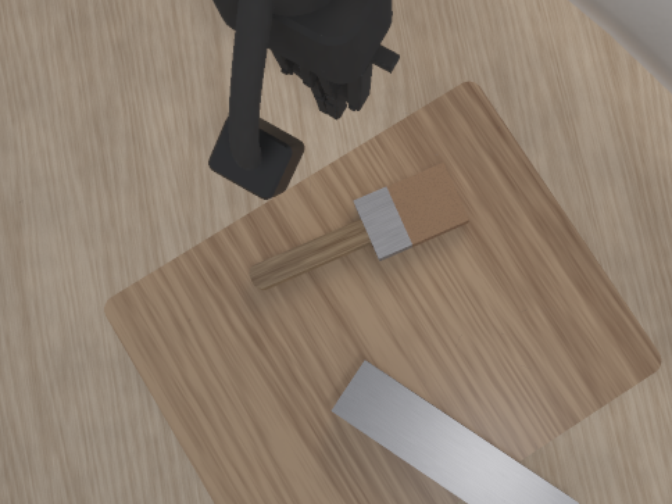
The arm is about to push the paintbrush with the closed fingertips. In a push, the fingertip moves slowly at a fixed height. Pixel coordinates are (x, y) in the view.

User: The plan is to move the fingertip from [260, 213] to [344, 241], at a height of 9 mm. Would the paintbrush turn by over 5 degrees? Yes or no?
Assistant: Yes
